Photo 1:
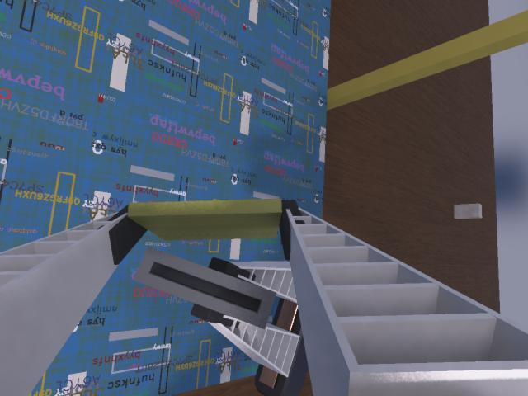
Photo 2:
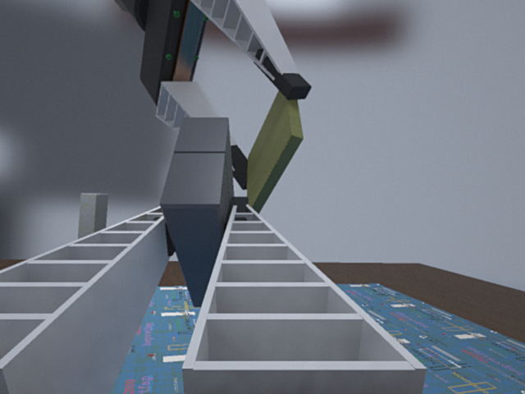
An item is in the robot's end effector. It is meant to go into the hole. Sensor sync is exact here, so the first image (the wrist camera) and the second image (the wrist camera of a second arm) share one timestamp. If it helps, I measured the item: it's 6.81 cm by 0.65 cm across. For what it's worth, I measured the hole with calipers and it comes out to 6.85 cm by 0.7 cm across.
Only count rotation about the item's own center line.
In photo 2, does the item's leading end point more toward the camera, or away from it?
toward
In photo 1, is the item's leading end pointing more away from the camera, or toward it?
away
